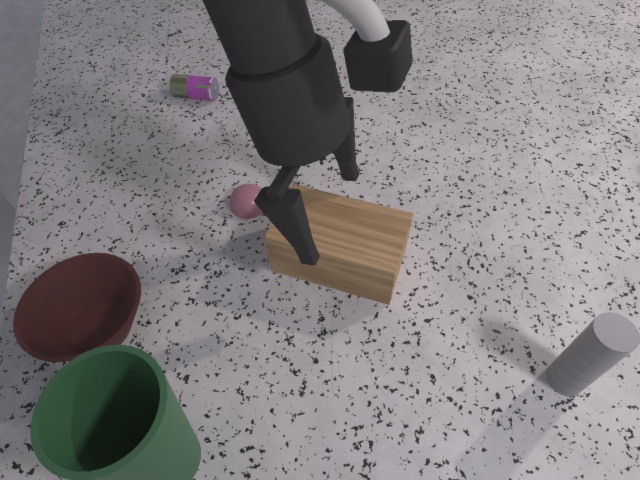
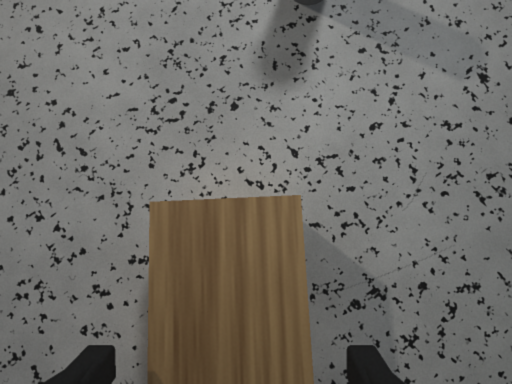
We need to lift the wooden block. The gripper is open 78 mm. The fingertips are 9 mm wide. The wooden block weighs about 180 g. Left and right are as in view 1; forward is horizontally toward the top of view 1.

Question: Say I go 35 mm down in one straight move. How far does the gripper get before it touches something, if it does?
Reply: All the way
